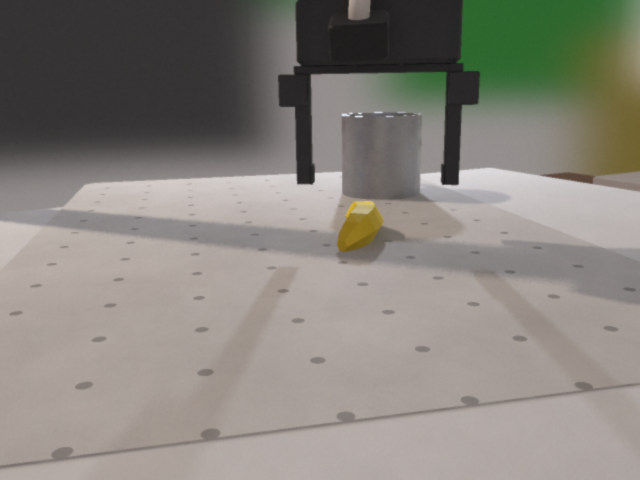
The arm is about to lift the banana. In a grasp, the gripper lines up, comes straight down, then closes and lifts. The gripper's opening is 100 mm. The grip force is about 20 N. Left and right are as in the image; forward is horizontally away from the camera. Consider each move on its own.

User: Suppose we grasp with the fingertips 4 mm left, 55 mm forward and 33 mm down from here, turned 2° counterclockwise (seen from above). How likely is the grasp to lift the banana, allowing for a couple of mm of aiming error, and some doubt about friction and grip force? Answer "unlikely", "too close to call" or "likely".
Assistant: unlikely

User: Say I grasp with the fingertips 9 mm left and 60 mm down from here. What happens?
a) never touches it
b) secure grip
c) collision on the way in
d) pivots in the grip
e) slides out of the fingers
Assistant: c

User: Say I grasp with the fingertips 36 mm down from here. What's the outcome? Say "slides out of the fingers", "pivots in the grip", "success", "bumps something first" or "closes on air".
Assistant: success
